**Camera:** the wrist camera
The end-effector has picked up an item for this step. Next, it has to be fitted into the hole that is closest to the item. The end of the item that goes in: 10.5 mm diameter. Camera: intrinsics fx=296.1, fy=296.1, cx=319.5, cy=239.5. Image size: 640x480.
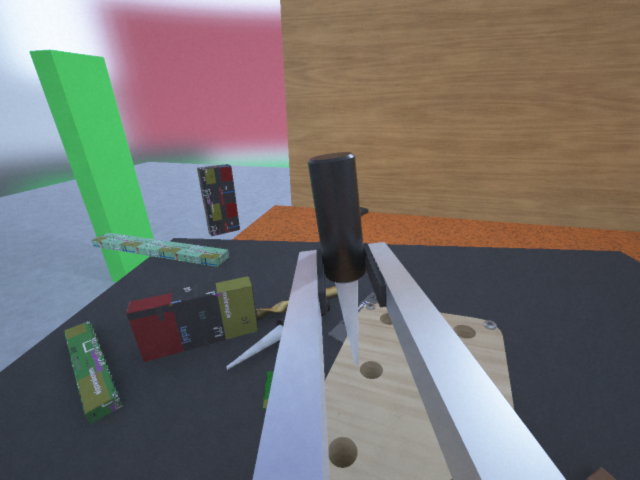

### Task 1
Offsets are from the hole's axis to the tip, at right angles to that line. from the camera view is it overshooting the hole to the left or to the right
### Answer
to the left
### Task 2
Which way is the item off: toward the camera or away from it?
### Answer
Away from the camera, 3.0 mm.
